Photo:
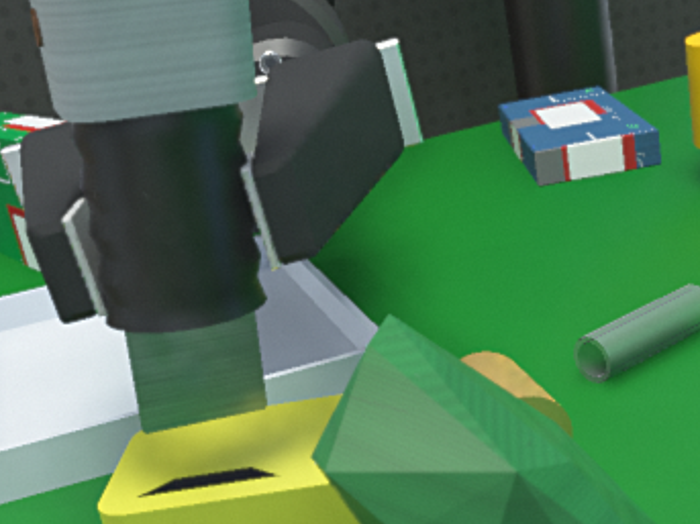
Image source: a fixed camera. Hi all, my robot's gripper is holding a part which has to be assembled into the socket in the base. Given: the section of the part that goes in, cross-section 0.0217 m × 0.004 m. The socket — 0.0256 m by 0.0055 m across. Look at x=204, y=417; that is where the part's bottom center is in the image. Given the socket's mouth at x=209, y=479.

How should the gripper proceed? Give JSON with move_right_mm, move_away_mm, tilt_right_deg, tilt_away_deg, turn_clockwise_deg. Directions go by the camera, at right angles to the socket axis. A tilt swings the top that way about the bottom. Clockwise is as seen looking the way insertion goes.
{"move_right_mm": -1.7, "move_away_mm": -1.2, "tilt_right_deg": -5, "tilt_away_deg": 2, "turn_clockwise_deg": 21}
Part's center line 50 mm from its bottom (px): x=157, y=122
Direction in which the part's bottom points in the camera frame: [0.08, 0.91, 0.41]
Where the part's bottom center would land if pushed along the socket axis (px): x=218, y=474
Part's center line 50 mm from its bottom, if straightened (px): x=128, y=126
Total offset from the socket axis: 2.1 mm
